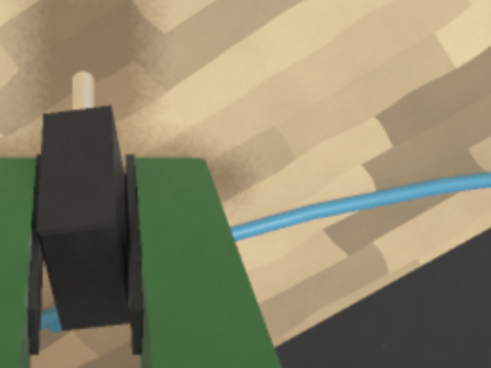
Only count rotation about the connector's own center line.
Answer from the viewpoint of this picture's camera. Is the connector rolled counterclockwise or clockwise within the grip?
counterclockwise
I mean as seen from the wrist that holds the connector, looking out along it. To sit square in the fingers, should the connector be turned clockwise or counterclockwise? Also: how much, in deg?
clockwise, 9.2°
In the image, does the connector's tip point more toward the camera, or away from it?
away
